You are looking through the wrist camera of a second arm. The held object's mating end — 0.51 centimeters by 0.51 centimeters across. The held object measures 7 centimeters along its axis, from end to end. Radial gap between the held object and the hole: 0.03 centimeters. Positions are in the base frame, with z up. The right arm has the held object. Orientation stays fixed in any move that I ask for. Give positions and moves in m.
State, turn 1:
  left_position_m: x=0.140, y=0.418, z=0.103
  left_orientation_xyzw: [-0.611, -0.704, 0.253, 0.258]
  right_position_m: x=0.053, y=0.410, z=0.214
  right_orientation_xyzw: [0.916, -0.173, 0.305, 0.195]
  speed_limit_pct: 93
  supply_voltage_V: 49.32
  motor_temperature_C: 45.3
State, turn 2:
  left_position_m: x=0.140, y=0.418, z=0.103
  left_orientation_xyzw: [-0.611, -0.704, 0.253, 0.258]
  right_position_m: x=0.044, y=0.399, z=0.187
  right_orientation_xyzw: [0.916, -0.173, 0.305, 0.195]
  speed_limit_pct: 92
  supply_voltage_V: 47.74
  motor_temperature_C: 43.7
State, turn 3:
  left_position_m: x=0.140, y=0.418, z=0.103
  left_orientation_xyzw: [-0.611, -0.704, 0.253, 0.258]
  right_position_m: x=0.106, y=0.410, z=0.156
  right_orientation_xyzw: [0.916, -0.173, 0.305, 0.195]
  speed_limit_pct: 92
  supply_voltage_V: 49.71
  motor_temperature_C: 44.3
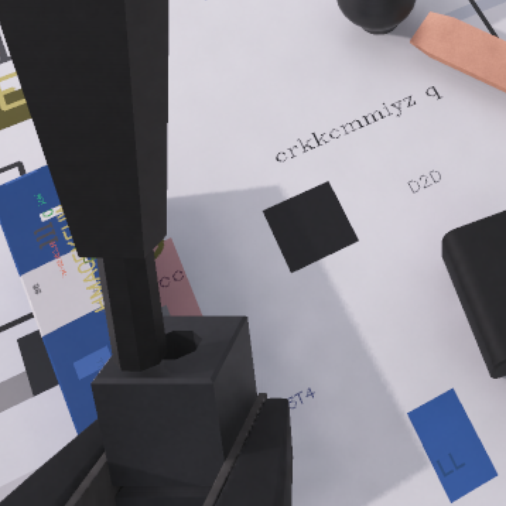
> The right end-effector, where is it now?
x=0.106, y=0.410, z=0.156
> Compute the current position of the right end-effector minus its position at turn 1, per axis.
x=0.053, y=0.000, z=-0.058
